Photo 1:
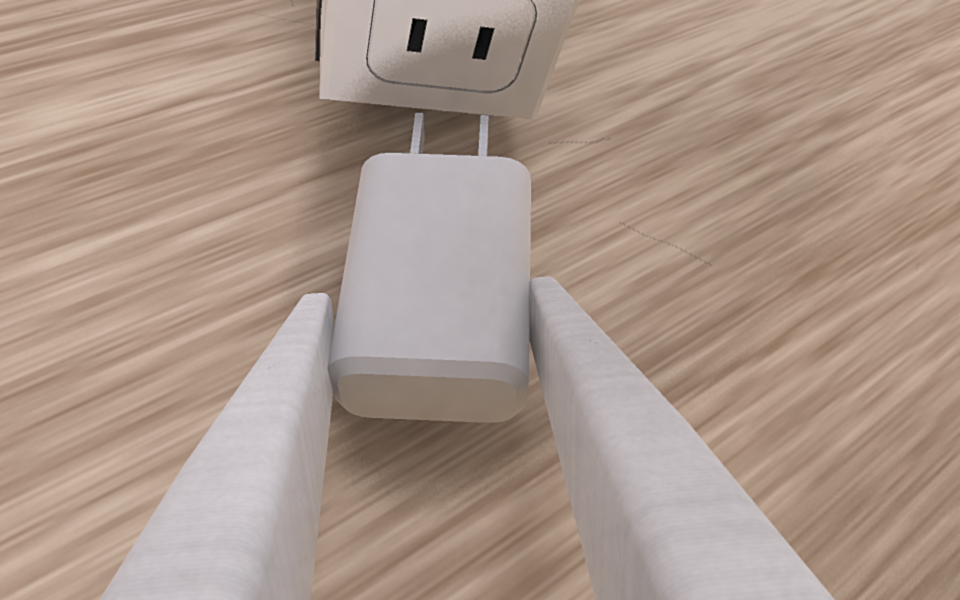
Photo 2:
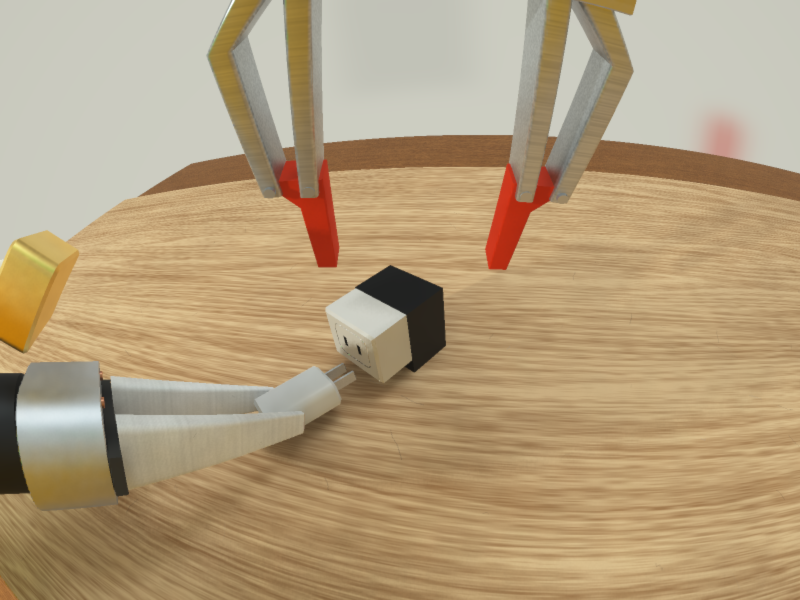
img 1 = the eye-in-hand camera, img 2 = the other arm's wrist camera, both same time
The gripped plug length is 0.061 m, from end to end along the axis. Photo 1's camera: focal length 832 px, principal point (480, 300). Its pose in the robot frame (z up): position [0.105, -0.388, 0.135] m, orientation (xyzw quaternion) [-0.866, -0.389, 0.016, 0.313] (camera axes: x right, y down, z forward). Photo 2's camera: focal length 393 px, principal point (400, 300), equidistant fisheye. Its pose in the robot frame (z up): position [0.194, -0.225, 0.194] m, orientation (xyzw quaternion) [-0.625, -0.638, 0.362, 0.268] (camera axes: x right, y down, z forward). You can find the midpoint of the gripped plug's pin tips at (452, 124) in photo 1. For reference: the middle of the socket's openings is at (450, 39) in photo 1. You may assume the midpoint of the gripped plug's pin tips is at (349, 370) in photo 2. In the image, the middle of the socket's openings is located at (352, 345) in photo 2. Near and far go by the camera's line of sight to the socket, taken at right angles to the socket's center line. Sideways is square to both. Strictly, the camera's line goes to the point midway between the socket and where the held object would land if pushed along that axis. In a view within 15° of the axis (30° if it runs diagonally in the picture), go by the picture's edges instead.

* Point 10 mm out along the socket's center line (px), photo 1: (454, 76)
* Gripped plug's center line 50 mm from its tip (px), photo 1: (433, 338)
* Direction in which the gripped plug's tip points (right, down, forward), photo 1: [0.04, -0.82, 0.58]
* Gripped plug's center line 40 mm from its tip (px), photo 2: (294, 403)
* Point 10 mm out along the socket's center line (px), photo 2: (339, 354)
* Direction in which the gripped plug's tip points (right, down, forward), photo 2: [0.79, -0.43, 0.44]
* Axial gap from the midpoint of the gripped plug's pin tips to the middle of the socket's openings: 7.8 mm
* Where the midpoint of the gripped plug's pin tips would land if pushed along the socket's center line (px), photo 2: (359, 363)
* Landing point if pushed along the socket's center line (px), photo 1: (449, 97)
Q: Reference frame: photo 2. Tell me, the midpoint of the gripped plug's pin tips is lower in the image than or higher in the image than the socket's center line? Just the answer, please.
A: Lower
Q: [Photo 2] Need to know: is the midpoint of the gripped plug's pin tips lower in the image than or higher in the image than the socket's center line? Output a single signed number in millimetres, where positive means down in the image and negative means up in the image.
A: 11.4
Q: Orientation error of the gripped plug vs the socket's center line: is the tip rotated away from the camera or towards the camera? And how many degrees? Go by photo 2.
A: Towards, 5 deg
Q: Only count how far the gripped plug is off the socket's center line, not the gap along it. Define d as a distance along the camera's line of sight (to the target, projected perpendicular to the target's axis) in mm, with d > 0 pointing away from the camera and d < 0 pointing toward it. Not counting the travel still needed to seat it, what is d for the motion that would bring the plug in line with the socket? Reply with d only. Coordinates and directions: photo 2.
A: -8.7
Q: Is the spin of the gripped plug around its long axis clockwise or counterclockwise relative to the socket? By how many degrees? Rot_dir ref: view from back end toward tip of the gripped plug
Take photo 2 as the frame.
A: Counterclockwise, 12 deg
